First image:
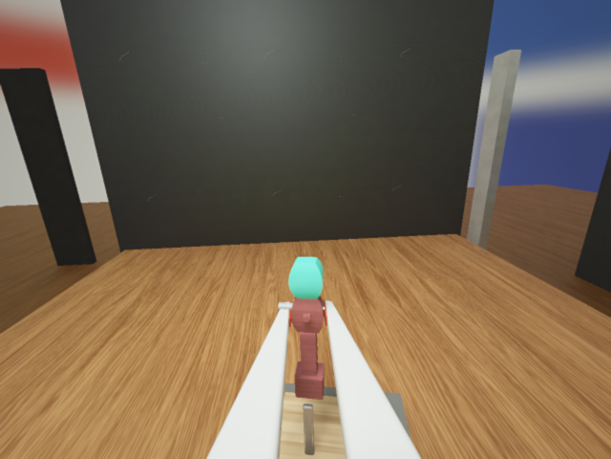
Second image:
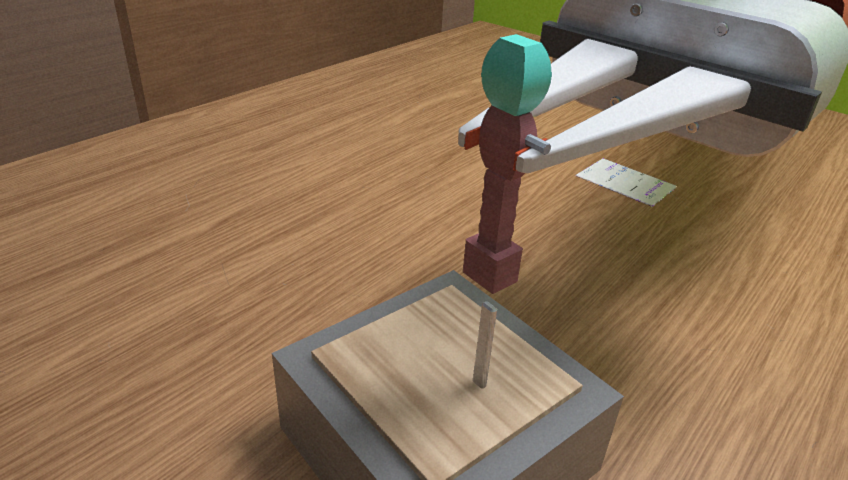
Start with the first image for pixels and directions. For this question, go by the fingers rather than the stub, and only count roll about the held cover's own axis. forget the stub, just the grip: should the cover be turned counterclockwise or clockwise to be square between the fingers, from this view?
counterclockwise
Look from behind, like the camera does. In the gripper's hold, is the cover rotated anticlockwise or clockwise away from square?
It's rotated clockwise by 8 degrees.
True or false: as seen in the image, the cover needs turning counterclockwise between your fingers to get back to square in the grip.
True
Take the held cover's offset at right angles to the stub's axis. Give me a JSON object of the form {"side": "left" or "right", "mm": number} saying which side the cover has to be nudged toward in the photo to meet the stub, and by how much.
{"side": "left", "mm": 1.5}
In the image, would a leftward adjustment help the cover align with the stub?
Yes
